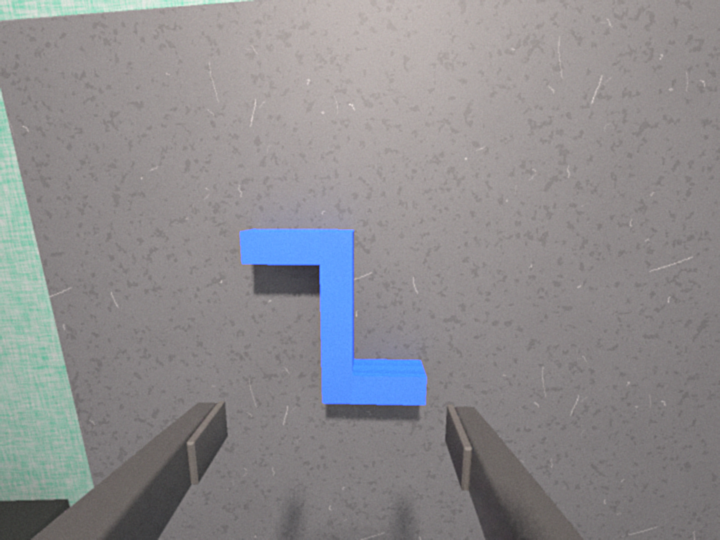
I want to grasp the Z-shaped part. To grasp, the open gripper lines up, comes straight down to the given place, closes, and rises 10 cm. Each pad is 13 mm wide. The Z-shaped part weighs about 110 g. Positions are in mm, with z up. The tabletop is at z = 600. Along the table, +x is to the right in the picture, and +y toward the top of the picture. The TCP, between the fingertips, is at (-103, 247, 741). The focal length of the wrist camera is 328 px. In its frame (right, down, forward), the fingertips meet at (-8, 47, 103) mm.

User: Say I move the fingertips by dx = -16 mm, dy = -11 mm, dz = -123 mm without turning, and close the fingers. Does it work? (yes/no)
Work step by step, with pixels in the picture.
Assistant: Open fingertips: (280, 321) and (379, 322)
Their height above the table: 18 mm
Way in: clear.
The fingers overlap it by 8 mm from their tips.
Width at the pads: 20 mm
Once gripped, the pads press on it head-on.
Weight: about 110 g
Center of mass: (338, 315), 3 mm horizontally from the middle of where it's gripped
The pads can hold that.
Answer: yes

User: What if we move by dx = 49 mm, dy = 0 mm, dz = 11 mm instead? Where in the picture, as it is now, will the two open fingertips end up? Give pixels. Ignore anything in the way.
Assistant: (382, 443) and (631, 448)

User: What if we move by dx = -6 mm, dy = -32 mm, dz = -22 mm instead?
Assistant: (241, 453) and (413, 457)

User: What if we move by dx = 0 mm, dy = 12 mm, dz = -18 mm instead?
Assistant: (245, 357) and (435, 359)

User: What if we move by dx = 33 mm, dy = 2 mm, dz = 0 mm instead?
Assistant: (330, 415) and (553, 419)

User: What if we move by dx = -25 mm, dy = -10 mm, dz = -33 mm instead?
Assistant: (205, 389) and (367, 391)

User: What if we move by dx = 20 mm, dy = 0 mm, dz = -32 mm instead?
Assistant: (308, 370) and (477, 372)

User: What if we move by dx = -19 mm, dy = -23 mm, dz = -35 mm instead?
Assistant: (222, 415) and (379, 418)

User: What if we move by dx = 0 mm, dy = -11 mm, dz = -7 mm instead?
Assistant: (238, 433) and (439, 437)
